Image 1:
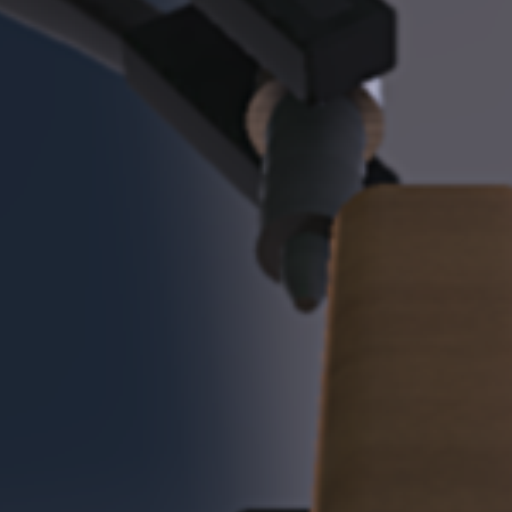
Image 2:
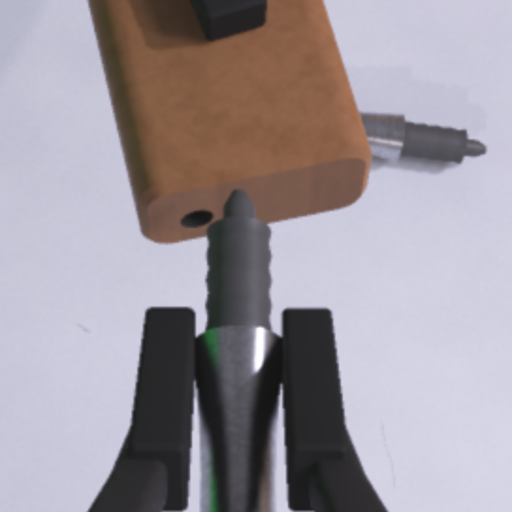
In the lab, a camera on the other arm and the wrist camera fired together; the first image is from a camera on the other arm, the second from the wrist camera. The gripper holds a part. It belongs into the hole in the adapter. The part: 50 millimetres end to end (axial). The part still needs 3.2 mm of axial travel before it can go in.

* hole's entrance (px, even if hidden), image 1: (461, 271)
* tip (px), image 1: (305, 304)
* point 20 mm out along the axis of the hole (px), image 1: (459, 128)
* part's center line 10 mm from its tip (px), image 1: (311, 201)
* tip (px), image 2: (238, 192)
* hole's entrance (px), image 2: (196, 219)
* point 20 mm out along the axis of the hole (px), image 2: (236, 374)
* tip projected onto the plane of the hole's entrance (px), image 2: (232, 167)
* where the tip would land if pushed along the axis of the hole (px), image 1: (303, 330)
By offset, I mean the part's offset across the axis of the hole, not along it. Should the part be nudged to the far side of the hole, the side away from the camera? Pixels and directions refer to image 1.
No
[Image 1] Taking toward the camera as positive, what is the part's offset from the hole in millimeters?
-4.7 mm
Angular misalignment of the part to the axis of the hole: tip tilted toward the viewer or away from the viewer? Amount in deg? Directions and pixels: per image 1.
13° away
